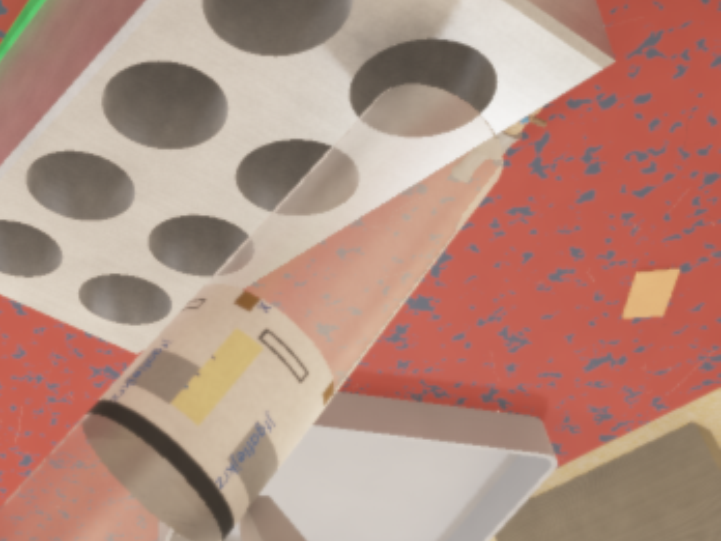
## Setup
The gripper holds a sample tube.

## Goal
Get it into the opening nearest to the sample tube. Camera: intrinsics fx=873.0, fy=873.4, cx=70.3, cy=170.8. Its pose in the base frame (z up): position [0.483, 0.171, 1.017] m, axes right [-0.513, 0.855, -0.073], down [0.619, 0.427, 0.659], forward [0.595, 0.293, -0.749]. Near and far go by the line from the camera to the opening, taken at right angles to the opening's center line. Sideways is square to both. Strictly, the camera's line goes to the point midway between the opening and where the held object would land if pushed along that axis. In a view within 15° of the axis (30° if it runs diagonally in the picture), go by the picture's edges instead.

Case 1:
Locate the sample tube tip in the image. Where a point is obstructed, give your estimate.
[435, 139]

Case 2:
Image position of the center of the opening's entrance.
[421, 91]

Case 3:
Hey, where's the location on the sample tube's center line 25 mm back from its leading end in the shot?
[367, 219]

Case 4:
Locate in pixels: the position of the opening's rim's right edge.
[497, 80]

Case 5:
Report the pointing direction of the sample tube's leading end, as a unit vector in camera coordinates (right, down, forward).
[0.67, -0.60, 0.44]

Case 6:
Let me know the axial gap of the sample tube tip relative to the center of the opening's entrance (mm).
11

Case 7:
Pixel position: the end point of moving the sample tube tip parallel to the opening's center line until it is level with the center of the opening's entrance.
[429, 97]

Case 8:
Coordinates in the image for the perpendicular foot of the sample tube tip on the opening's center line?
[426, 132]

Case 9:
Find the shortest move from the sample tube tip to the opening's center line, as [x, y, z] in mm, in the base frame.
[-0.2, -2.6, 0.0]

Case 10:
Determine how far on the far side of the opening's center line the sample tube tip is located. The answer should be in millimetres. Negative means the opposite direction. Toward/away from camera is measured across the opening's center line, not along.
2

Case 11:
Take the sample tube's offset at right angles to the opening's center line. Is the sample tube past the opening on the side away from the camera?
Yes

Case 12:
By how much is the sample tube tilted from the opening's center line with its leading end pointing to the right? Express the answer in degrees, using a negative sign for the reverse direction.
31

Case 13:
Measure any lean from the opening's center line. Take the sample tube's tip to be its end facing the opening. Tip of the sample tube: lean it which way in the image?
Left

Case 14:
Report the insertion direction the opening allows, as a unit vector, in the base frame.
[-0.19, 0.00, -0.98]

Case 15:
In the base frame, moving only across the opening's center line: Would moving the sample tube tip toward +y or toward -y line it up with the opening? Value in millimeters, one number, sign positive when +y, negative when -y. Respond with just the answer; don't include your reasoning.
-3
